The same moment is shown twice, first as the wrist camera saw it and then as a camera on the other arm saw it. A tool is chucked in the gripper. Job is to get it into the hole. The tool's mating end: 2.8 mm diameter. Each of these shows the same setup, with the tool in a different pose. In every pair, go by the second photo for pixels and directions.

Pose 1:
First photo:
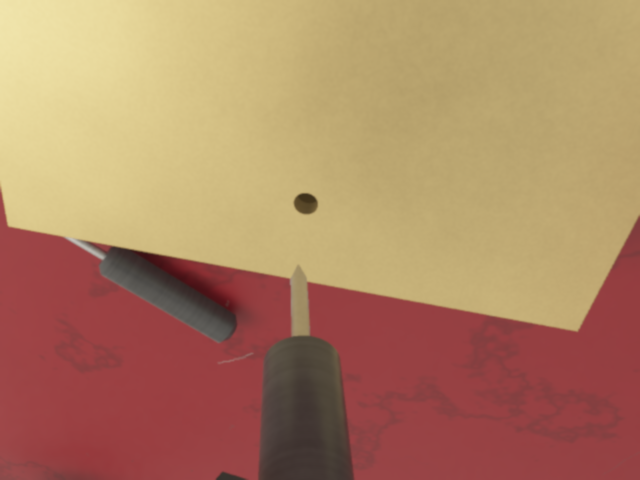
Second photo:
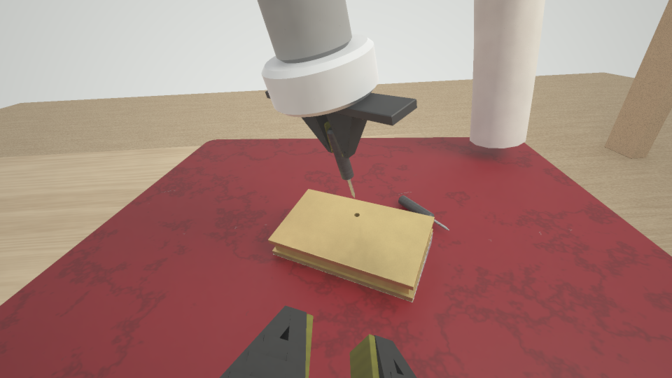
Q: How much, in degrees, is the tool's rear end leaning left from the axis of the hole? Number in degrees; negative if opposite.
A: 9

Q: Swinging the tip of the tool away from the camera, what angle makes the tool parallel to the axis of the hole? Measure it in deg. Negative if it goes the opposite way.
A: 3

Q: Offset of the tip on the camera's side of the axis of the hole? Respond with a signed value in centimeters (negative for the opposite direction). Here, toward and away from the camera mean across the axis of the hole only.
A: -0.2

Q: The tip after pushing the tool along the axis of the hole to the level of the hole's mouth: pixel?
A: (356, 213)

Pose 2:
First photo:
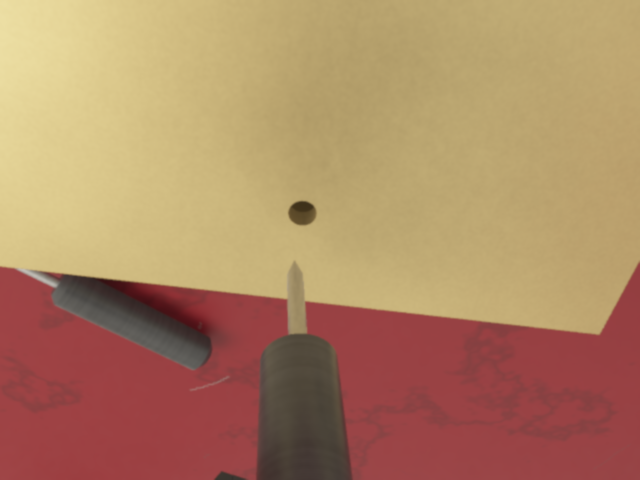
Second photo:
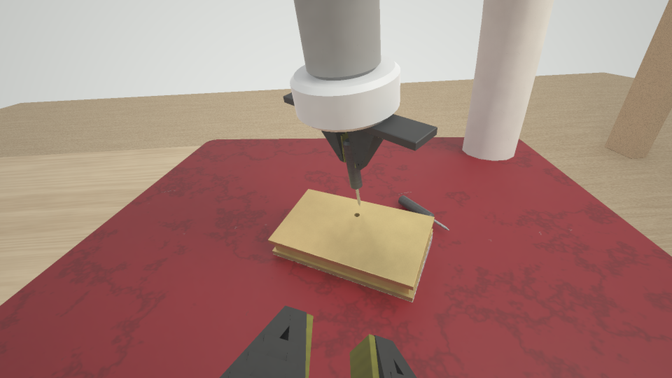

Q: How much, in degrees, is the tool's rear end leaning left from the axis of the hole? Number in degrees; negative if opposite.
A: 3

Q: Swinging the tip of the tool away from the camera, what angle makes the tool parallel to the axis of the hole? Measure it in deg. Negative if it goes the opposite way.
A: 2

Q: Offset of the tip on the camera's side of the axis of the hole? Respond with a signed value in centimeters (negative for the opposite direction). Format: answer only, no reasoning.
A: -0.6

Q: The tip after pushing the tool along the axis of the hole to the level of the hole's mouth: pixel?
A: (360, 210)

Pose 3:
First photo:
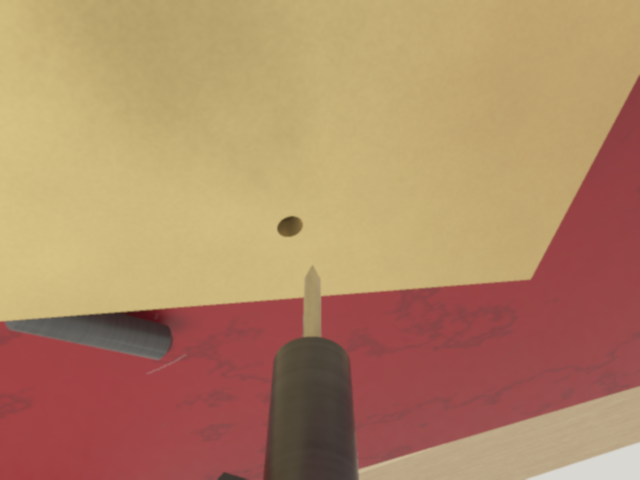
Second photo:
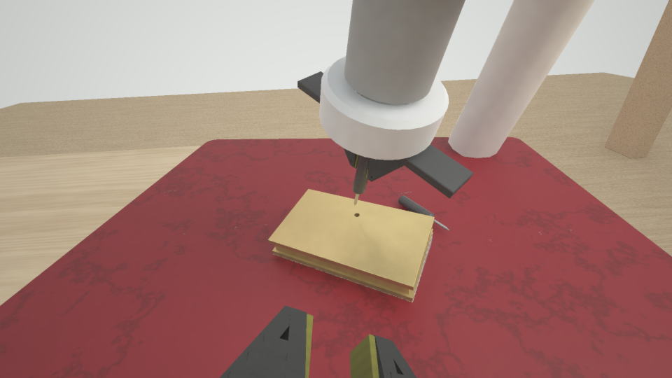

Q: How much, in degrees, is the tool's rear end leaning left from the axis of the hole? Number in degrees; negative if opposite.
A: -12

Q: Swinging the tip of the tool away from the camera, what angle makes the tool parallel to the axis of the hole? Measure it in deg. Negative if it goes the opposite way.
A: -13

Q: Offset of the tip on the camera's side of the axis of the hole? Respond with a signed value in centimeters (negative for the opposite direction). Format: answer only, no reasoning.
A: -0.1

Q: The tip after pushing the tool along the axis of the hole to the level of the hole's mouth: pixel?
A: (355, 214)

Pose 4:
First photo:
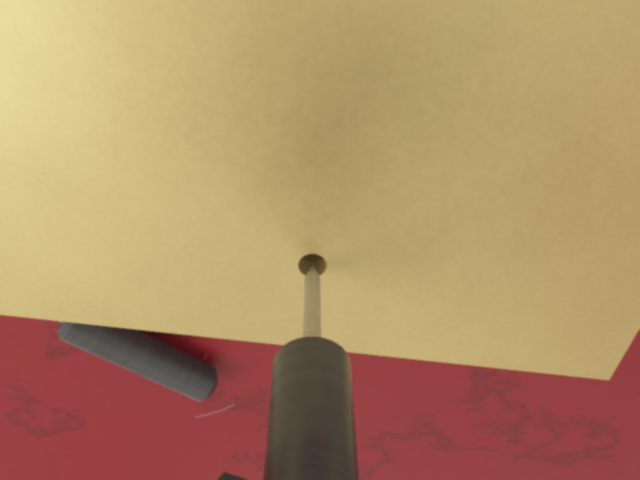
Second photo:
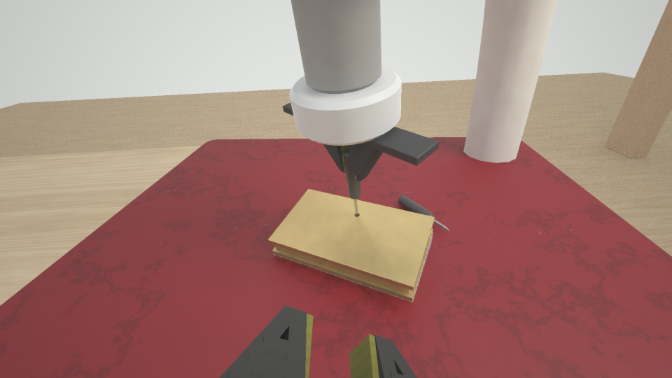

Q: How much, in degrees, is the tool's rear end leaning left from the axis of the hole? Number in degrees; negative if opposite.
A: 0

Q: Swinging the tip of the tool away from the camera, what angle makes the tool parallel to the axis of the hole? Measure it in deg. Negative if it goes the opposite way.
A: 0

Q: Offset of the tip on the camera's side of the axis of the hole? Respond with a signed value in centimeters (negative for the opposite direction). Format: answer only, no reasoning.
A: 0.0

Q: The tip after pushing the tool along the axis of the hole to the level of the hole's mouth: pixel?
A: (357, 214)

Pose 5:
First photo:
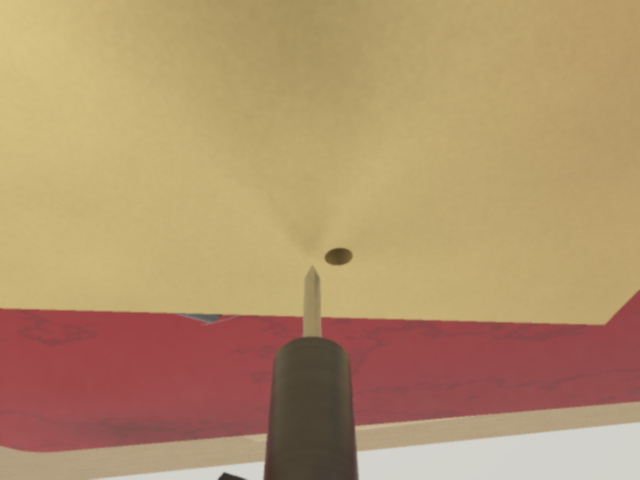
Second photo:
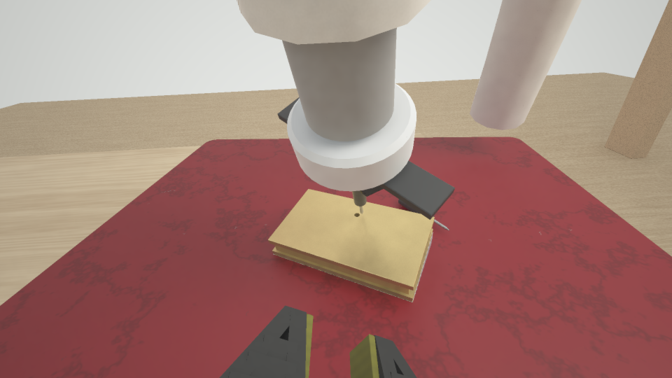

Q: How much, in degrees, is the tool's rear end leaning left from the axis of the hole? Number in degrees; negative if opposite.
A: 1

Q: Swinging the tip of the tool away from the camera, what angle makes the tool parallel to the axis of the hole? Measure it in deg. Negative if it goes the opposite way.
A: -18

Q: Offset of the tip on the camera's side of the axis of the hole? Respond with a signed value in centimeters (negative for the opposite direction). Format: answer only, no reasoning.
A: 0.1

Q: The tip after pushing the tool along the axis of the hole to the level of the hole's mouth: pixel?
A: (362, 215)
